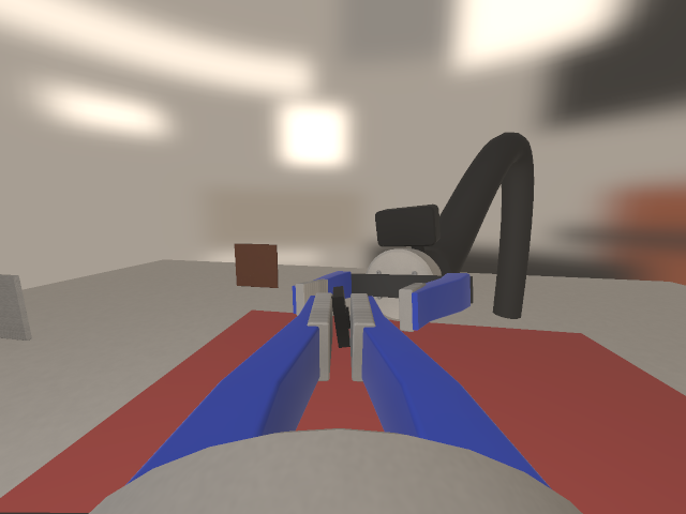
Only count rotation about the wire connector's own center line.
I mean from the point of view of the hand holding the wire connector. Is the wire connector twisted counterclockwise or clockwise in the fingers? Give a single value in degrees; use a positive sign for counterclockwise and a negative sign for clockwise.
8

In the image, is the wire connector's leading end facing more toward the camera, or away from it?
Away
